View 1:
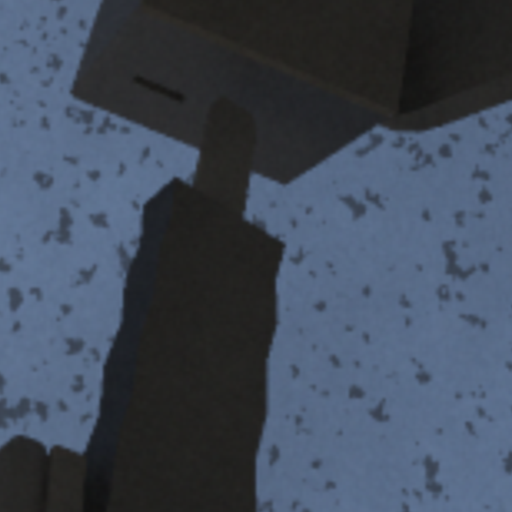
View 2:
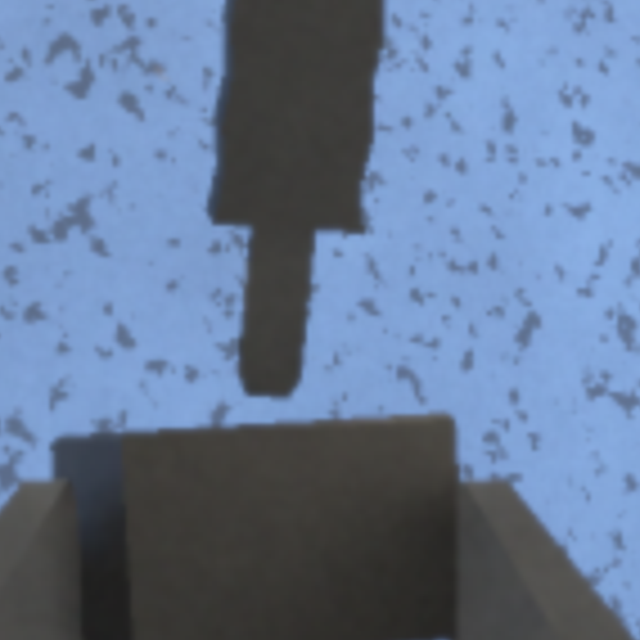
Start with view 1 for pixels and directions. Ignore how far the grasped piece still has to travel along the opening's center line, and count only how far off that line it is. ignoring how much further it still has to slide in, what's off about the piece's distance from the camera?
it's too close

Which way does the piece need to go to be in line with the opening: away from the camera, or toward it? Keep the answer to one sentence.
It needs to go away from the camera.

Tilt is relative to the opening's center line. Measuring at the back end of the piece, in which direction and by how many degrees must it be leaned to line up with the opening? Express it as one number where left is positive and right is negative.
+2°

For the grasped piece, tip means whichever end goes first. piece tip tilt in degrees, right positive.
-2

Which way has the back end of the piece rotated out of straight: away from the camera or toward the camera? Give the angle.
Toward the camera, 19°

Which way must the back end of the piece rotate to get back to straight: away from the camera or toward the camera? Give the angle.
Away from the camera, 19°

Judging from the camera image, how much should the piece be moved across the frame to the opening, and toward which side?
6.9 mm toward the left

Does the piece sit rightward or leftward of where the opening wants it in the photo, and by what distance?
Rightward, 6.9 mm
